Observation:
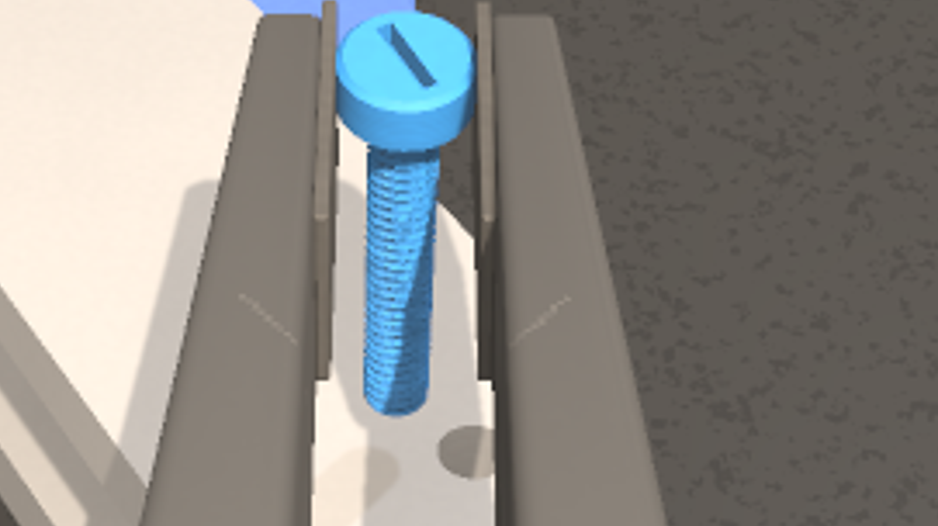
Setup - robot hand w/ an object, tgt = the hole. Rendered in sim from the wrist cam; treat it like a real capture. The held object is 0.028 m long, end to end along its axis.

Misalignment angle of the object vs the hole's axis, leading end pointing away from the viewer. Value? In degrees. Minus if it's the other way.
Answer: 6
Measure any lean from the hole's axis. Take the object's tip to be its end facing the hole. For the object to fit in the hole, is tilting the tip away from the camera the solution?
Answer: No
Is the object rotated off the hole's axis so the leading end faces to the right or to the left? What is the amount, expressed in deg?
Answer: 1° left
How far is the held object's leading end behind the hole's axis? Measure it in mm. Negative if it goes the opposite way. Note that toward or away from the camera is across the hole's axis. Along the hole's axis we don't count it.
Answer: -0.2
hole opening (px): (473, 451)
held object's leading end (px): (395, 392)
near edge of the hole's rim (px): (473, 478)
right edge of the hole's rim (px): (509, 452)
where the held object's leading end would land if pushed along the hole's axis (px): (395, 452)
